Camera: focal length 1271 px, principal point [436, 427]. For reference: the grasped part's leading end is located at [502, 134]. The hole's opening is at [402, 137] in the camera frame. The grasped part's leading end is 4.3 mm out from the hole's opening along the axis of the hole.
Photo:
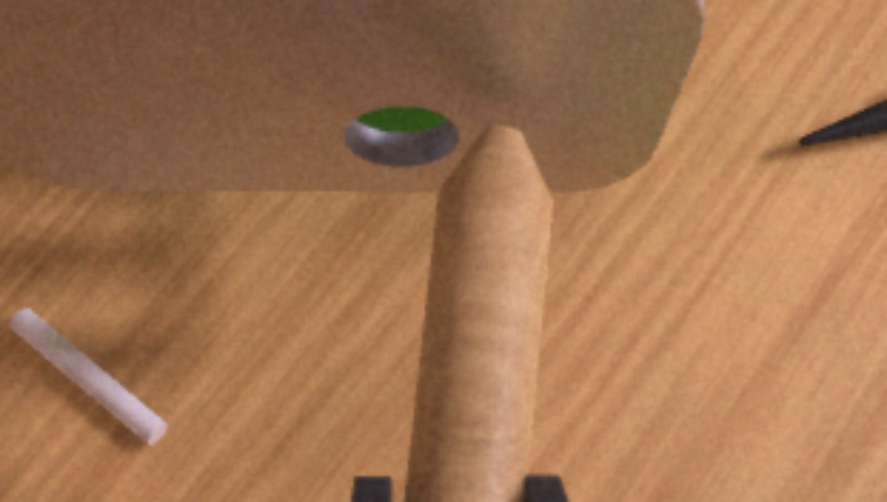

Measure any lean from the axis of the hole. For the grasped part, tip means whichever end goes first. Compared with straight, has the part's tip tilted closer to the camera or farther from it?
Closer to the camera.
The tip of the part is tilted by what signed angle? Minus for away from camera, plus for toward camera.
+6°
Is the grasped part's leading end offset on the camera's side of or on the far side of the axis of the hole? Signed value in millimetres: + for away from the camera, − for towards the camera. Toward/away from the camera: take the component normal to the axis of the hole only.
-7.3
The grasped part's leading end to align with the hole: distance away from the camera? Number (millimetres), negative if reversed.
7.3
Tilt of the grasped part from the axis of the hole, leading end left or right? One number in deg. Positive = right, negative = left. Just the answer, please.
7
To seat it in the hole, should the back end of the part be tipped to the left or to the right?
right
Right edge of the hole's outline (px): [459, 136]
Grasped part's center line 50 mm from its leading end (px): [471, 435]
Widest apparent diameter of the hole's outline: 115 px
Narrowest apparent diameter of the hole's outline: 60 px
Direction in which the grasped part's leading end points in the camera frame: [0.10, -0.97, 0.20]
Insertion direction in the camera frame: [-0.02, -0.95, 0.31]
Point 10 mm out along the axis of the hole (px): [402, 190]
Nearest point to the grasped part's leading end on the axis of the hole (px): [402, 160]
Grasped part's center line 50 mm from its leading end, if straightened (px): [513, 427]
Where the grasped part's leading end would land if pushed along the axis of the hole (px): [501, 111]
